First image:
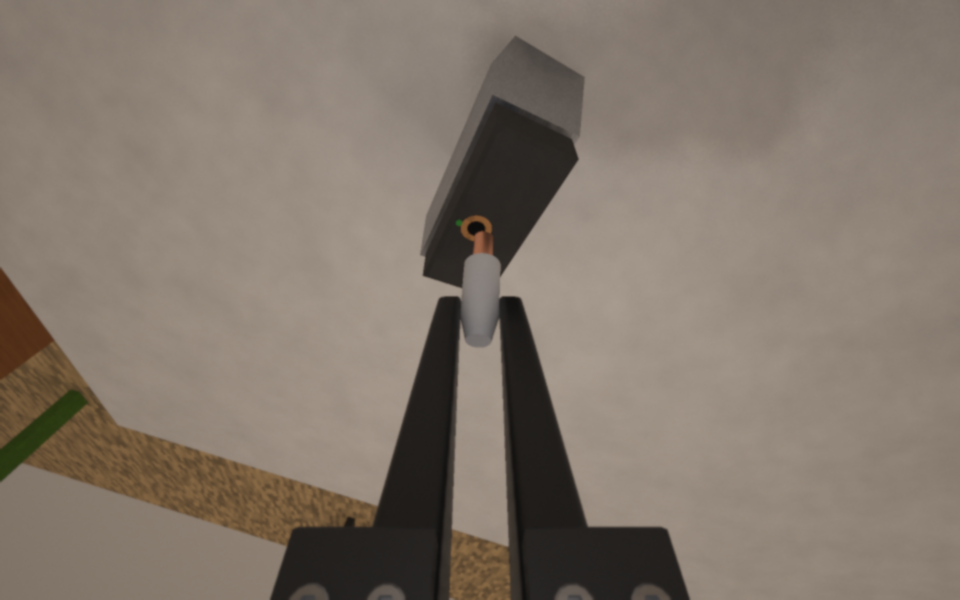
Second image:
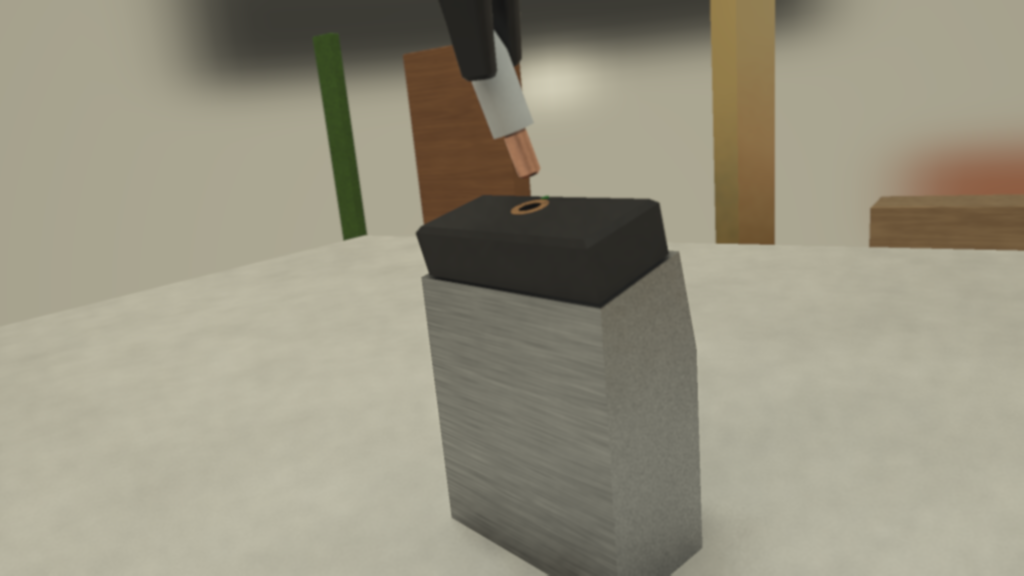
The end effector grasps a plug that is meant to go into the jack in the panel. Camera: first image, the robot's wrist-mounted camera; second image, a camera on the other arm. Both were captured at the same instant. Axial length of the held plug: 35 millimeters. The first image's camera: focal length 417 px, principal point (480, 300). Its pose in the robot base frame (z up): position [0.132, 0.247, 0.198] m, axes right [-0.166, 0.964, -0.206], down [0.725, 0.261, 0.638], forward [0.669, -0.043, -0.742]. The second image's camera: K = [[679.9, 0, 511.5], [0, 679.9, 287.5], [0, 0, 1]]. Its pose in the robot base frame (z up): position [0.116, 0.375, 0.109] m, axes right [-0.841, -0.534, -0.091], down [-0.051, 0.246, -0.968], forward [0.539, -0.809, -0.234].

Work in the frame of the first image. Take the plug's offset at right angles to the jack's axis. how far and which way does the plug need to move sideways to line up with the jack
2.3 mm left
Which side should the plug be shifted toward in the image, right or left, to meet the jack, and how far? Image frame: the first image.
Left, 2.3 mm
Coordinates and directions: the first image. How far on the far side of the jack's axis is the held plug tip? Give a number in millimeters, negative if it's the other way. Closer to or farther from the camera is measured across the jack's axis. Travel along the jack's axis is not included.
-3.3
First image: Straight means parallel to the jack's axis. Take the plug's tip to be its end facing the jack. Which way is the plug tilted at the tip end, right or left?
Right
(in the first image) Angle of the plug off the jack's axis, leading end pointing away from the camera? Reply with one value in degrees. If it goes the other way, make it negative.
-8
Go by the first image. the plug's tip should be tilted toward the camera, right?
no
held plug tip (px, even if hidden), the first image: (484, 236)
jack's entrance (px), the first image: (476, 228)
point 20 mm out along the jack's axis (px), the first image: (475, 272)
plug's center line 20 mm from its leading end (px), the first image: (480, 291)
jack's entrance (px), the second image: (529, 206)
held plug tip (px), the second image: (530, 175)
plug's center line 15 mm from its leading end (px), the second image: (507, 113)
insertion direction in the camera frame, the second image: [0.26, 0.89, 0.37]
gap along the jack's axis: 8.2 mm
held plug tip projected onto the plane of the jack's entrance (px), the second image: (539, 208)
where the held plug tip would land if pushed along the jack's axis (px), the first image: (483, 219)
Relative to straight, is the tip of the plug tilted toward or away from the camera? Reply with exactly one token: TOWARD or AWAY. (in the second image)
TOWARD
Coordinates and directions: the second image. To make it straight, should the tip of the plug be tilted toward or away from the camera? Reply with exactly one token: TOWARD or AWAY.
AWAY
